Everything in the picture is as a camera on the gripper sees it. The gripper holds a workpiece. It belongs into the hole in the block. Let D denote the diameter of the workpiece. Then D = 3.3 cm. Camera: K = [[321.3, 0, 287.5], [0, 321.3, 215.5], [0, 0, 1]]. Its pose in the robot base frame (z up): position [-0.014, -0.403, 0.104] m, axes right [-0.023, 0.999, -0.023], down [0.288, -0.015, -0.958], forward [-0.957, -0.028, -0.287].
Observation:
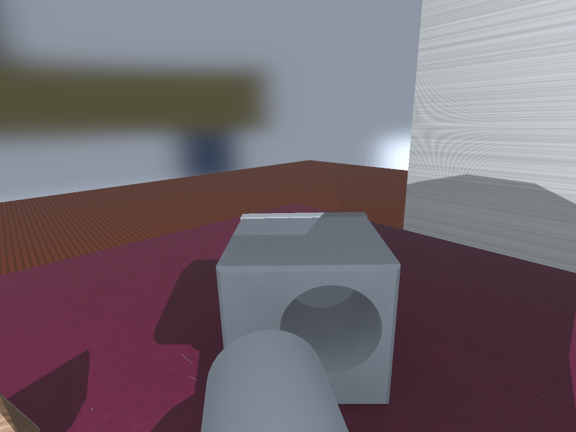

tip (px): (266,381)
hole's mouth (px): (330,330)
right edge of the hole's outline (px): (381,330)
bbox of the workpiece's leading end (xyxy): [206, 329, 321, 429]
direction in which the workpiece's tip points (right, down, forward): [-0.16, -0.21, 0.96]
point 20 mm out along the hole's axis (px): (337,374)
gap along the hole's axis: 21.1 mm
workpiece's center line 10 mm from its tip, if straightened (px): (262,411)
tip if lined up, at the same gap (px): (338,377)
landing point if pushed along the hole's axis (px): (271,334)

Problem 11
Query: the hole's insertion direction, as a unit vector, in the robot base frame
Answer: [-1.00, 0.00, 0.00]

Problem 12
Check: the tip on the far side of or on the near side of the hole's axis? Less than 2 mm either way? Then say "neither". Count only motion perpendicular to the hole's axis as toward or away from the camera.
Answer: neither

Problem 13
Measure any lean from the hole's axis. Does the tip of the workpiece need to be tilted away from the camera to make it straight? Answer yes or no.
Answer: no

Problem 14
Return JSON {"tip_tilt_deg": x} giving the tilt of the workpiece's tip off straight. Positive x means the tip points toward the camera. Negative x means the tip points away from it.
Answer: {"tip_tilt_deg": -3.9}

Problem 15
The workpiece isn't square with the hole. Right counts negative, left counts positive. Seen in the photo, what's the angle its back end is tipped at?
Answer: -10.8°

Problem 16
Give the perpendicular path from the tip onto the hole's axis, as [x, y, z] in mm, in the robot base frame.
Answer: [0.0, 20.5, 1.1]

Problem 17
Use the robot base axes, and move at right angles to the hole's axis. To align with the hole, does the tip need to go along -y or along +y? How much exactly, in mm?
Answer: 20.5 mm +y

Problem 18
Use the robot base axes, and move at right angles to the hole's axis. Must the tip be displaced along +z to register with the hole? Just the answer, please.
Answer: yes
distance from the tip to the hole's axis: 20.6 mm
